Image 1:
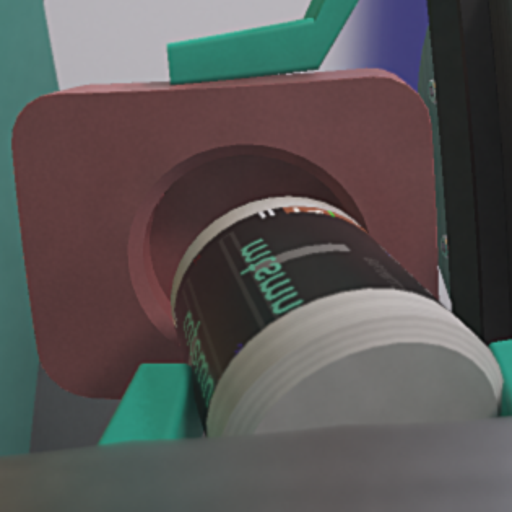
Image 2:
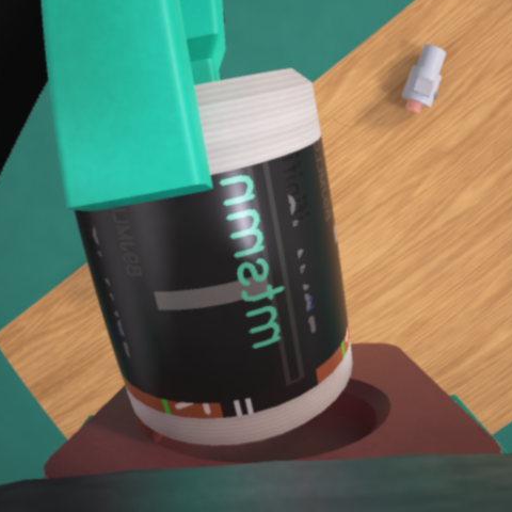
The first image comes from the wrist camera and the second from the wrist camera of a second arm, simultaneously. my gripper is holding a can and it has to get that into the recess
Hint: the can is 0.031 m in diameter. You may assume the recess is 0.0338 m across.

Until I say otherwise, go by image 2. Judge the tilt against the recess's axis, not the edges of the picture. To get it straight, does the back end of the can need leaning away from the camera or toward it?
Away from the camera
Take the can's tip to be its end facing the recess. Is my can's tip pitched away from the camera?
Yes.
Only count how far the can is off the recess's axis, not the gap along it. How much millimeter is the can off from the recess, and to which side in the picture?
2.8 mm to the left
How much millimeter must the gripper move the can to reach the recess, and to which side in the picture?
2.8 mm to the right
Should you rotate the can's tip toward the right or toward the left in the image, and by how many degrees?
Toward the left, 7°
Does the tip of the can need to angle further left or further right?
Further left
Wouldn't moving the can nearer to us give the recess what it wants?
No
